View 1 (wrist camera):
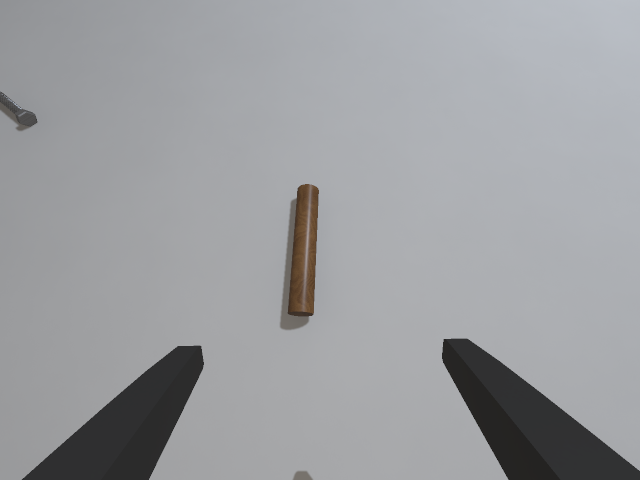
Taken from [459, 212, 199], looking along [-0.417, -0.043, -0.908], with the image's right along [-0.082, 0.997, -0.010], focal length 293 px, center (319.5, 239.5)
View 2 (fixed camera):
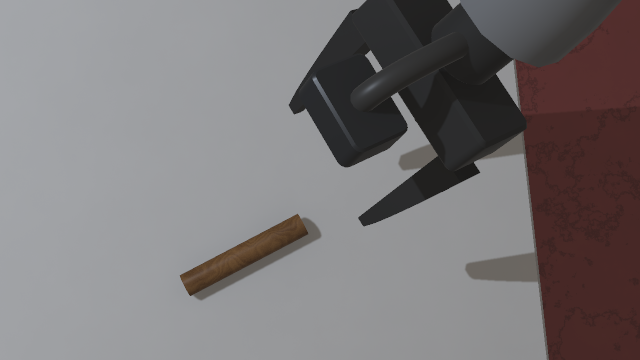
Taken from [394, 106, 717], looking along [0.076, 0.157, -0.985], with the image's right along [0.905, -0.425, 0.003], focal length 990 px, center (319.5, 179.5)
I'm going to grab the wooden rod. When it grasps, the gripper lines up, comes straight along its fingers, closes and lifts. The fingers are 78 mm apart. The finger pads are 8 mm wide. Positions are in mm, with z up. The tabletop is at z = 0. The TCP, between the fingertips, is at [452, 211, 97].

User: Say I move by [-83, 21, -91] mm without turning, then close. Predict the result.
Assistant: A finger hits the wooden rod on the way in.

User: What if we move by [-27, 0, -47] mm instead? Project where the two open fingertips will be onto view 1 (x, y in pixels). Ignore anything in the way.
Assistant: [250, 304] and [403, 299]

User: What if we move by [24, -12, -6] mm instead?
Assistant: [152, 434] and [403, 427]

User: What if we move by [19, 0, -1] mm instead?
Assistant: [188, 420] and [447, 413]
